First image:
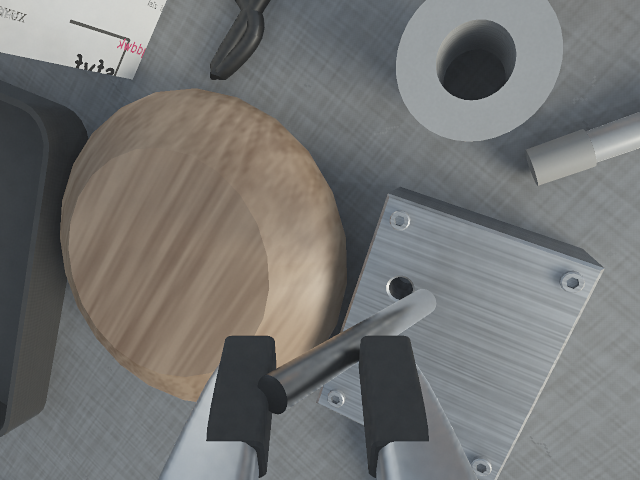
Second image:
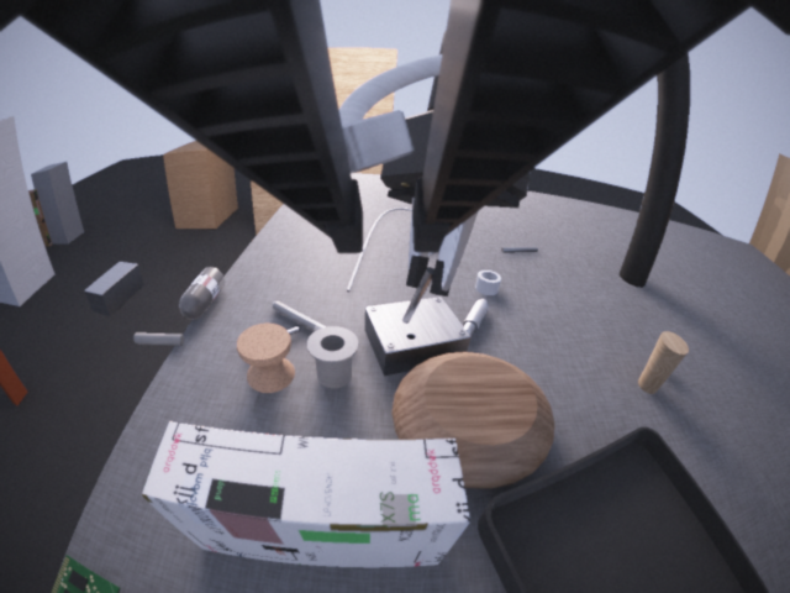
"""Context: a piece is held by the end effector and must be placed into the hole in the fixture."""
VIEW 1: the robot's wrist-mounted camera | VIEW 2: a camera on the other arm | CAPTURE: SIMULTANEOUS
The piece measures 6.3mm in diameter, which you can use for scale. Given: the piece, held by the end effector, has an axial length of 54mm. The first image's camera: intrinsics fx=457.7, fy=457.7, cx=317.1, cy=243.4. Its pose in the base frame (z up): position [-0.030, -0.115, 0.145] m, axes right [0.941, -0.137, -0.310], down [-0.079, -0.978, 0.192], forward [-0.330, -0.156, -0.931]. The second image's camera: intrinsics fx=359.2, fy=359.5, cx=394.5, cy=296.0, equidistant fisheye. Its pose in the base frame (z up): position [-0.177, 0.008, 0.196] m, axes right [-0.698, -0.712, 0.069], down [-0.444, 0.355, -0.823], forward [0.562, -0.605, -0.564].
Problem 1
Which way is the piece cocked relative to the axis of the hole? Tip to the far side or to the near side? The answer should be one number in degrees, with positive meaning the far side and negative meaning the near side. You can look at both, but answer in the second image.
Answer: 15
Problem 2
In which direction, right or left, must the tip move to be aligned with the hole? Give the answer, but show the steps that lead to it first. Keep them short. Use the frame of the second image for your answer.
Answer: Tip at [405, 320], hole at [411, 336]
Gap along the axis ≈ 10.3 mm
Pushed straight in, it lands at [404, 331]
Its miss has a component of 7.2 px left
Scale that way ≈ 1.35 px/mm
Offset = 7.2 / 1.35 = 5.3 mm
So: right
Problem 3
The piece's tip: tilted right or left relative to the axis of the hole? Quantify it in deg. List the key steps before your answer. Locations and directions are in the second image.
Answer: Tip at [405, 320]
50 mm back along its center line: [429, 275]
If it were straight, that would be at [412, 260]
The difference has a component of 18.2 px right
At about 1.56 px/mm, that's 18.2 / 1.56 = 11.7 mm
Its tail end leans asin(11.7 / 50) = 14° that way, so its tip points left
So: 14° left
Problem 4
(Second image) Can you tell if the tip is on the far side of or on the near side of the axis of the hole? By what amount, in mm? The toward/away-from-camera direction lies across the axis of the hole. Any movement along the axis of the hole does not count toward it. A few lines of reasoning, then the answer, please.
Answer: The second image: tip at [405, 320], hole at [411, 336]
The first image: tip at [424, 301], hole at [400, 289]
Let g be the gap along the axis, d the offset away from the second image's camera, and s the offset to the right in the second image
s ≈ -5.3 mm
In the second image it looks 11.0 mm out along the axis: 0.76 g + 0.65 d + 0.01 s = 11.0
In the first image it looks 6.4 mm across the axis (right is positive): 0.94 d - 0.33 s = 6.4
Solving: g = 10.3 mm, d = 4.9 mm
So: 4.9 mm to the far side
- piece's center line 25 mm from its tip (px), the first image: [371, 333]
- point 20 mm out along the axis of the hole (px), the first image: [388, 313]
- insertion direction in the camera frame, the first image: [0.31, -0.19, 0.93]
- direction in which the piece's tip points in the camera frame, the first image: [0.61, -0.17, 0.77]
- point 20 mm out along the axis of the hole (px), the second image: [413, 314]
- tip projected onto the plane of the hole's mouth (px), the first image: [427, 289]
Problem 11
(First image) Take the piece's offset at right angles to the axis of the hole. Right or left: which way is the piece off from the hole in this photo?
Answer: It's off to the right.
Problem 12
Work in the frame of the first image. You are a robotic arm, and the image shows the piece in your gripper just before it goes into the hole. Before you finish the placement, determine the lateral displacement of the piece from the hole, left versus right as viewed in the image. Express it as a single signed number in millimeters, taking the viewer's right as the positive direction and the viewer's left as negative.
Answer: +6.7 mm
